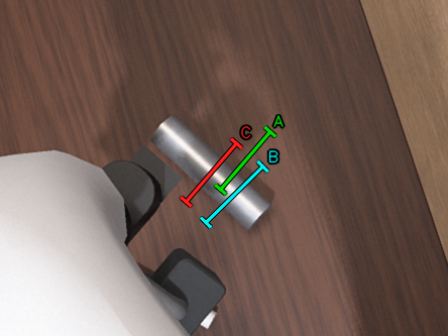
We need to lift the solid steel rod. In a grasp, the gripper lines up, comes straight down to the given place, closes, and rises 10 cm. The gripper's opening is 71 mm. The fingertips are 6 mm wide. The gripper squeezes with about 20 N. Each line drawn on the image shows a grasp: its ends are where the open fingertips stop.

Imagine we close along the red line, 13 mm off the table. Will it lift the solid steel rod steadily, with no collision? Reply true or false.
true
